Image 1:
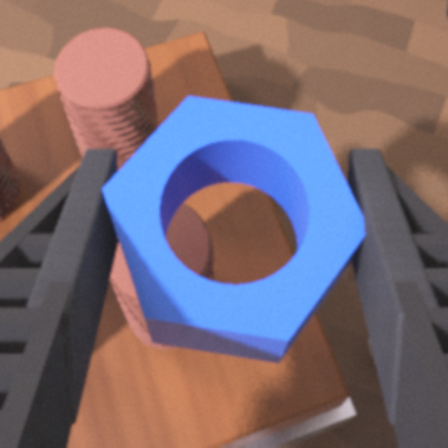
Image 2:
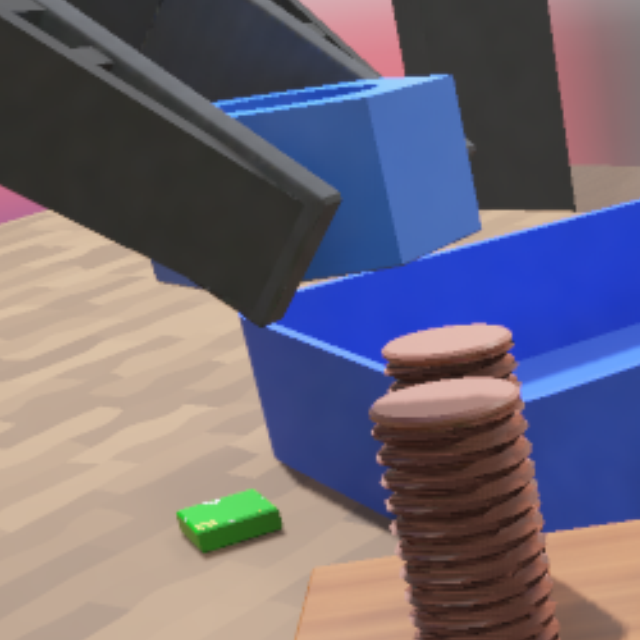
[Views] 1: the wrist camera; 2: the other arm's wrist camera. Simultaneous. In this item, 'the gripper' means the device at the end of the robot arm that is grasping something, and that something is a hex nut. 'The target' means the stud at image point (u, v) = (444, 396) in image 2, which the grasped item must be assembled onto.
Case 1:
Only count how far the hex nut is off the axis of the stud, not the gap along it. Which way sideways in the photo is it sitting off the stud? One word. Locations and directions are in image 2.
left
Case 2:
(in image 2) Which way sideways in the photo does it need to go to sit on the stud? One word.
right
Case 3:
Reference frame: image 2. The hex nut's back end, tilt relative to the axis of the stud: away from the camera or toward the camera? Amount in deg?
0°
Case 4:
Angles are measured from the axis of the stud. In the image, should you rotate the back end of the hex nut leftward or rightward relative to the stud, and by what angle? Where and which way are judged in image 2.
Rightward, 2°
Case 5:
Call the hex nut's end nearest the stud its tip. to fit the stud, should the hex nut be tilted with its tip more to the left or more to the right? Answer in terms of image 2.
left
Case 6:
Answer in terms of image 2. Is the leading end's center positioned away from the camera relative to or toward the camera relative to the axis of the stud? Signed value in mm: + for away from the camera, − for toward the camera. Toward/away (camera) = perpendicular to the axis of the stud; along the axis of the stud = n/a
-9
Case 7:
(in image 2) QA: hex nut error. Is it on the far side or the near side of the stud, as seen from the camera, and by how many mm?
Near side, 9 mm
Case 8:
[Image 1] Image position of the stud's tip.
(158, 247)
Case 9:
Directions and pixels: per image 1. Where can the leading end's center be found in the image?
(231, 245)
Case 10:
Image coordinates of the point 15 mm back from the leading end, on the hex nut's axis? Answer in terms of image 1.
(234, 213)
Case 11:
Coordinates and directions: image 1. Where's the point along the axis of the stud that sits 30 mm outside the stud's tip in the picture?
(144, 183)
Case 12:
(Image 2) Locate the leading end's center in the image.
(321, 256)
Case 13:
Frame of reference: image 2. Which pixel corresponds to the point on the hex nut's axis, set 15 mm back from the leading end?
(289, 118)
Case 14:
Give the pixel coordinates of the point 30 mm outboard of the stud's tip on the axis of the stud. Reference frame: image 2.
(398, 148)
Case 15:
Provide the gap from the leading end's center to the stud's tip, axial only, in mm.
20 mm
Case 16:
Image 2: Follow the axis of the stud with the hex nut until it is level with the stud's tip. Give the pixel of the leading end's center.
(357, 429)
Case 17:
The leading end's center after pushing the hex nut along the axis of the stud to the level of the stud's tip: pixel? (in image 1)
(230, 282)
